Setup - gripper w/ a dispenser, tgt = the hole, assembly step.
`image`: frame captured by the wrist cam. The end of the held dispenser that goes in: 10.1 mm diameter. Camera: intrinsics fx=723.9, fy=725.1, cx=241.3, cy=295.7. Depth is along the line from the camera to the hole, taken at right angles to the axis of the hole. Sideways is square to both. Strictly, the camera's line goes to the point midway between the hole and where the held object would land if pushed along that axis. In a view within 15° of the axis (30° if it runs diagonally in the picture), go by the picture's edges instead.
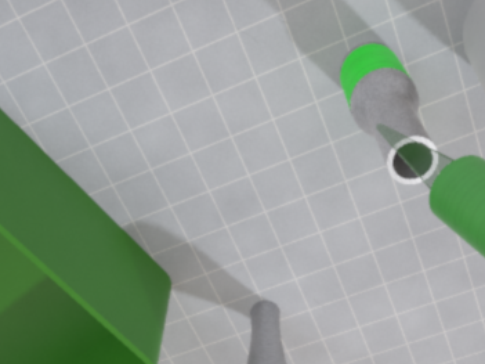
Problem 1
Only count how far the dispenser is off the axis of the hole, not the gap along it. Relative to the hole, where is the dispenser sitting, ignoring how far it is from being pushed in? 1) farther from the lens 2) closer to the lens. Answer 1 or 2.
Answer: 2
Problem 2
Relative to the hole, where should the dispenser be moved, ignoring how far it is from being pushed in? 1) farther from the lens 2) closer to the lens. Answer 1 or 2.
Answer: 1
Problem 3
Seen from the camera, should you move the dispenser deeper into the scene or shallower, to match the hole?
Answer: Deeper
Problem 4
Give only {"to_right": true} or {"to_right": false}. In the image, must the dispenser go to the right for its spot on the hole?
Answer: {"to_right": true}
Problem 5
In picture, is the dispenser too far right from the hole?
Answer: No
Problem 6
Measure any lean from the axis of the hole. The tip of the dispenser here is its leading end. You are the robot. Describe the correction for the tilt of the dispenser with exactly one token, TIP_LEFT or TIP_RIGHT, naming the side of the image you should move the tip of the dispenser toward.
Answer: TIP_RIGHT
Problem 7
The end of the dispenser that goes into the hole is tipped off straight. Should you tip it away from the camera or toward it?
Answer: away
